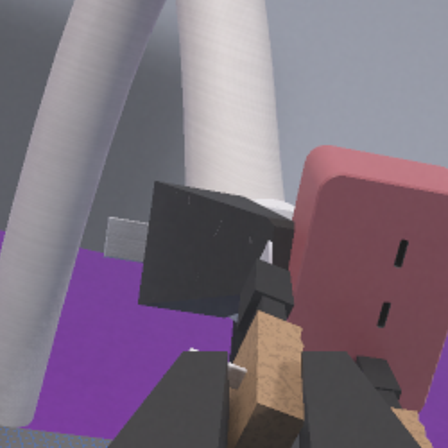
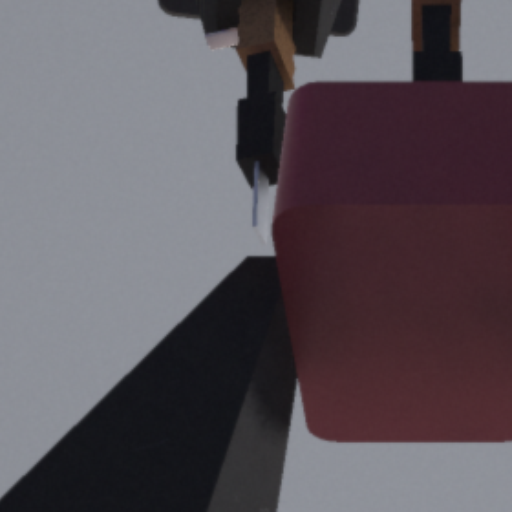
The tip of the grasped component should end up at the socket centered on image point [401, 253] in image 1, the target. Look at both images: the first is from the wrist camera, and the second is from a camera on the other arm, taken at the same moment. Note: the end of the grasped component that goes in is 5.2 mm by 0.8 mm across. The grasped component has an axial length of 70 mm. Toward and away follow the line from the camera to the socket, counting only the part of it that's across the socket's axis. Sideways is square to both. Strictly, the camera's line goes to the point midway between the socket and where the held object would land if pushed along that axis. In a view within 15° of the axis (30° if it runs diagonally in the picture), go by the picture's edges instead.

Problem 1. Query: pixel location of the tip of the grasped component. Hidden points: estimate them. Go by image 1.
[265, 252]
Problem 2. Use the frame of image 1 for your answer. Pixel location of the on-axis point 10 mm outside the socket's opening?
[411, 271]
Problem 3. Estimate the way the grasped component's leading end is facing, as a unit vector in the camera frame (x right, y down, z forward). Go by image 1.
[0.00, -0.52, 0.85]
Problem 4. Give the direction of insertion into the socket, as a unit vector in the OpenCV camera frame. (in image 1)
[-0.08, -0.50, 0.87]
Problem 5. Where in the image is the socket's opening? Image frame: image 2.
[435, 274]
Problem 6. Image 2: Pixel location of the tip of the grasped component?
[259, 236]
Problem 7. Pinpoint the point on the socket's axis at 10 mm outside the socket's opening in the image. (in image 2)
[434, 230]
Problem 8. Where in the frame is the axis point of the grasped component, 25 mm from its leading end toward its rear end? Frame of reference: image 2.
[263, 131]
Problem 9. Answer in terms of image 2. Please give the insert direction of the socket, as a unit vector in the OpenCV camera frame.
[0.00, 0.79, -0.61]
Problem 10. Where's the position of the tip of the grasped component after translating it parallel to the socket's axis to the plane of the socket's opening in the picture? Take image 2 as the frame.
[255, 265]
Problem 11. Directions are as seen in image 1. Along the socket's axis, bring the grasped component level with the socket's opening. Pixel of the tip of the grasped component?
[262, 241]
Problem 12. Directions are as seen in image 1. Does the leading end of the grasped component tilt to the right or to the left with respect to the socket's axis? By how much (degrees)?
right, 5 deg
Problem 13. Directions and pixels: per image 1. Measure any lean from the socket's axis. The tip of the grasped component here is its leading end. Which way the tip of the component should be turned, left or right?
It should be turned to the left.
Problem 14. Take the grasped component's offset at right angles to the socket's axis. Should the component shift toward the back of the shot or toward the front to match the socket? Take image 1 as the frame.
Toward the back
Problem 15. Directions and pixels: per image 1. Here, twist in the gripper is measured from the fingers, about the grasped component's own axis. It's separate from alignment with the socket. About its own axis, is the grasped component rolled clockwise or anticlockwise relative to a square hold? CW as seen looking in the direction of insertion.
clockwise
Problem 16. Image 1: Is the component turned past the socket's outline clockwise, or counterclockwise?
clockwise
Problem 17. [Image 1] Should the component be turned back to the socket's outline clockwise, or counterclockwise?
counterclockwise
